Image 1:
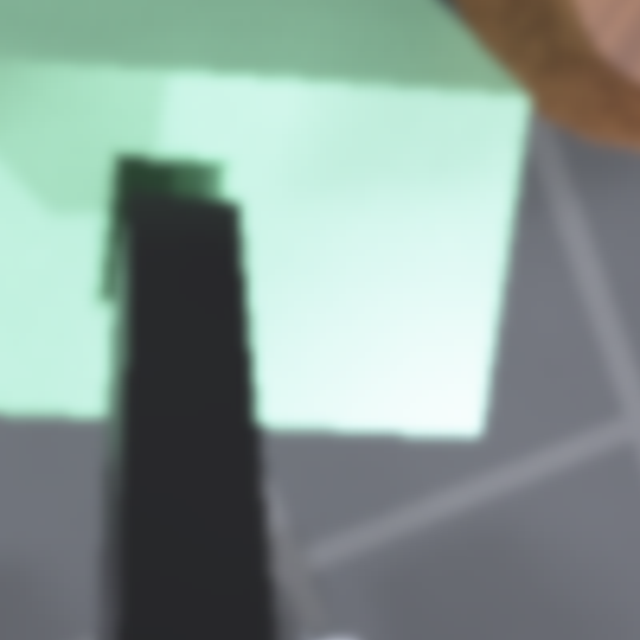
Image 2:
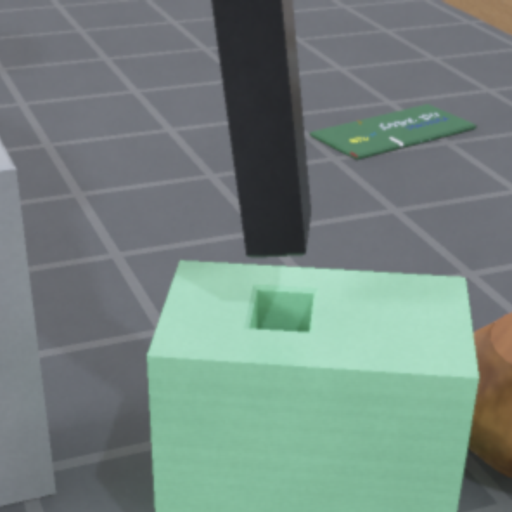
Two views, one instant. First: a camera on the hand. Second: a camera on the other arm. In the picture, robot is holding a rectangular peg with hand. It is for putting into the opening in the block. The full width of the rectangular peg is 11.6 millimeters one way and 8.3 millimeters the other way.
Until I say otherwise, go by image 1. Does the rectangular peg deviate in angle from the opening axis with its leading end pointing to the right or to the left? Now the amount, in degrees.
right, 8.2 degrees
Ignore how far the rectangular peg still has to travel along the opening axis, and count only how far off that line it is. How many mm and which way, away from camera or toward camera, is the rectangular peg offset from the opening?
1.6 mm toward the camera.
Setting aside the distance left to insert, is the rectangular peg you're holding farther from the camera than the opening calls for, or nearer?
Nearer
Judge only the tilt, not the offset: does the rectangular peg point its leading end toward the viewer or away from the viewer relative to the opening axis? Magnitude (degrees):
toward, 1.1 degrees
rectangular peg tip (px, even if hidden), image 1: (174, 263)
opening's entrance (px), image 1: (163, 232)
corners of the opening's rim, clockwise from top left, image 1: (116, 155), (227, 162), (210, 308), (100, 302)
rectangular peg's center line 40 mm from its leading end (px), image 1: (180, 550)
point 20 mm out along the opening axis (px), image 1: (201, 330)
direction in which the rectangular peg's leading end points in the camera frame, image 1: [0.00, -0.32, 0.95]
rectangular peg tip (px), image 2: (280, 237)
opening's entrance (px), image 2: (282, 307)
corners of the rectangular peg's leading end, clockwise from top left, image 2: (259, 221), (306, 218), (301, 255), (252, 257)
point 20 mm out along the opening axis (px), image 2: (286, 178)
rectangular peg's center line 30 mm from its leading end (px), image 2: (256, 25)
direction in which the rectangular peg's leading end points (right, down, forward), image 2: [0.11, 0.77, 0.63]
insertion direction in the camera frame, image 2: [-0.02, 0.81, 0.58]
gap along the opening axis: 10.5 mm
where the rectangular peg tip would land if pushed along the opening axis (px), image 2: (278, 302)
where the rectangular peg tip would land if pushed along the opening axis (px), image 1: (156, 215)
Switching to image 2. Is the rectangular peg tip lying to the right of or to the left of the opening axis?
left
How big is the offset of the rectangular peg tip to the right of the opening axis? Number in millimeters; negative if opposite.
-0.7
